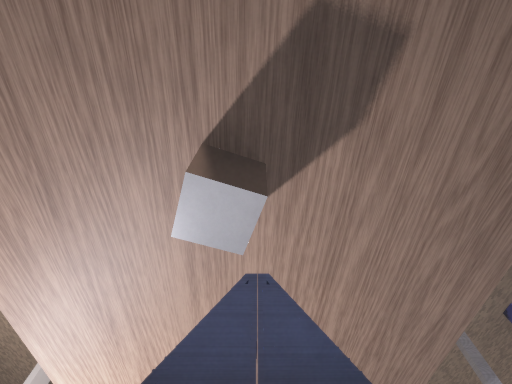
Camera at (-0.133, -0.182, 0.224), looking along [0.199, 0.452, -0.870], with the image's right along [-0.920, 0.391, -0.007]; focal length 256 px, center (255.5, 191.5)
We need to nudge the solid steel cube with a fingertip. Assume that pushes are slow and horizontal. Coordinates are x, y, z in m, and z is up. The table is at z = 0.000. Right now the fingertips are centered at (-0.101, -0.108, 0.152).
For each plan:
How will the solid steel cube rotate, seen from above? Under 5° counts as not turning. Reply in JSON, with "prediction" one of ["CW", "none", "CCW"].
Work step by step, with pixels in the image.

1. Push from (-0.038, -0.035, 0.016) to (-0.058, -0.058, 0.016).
Center of mass: (221, 197)
Path: (228, 237) to (237, 213)
Looking along the push, its line passes 0.020 m right of the center of mass.
Pushing on the right turns it counterclockwise.
Answer: {"prediction": "CCW"}
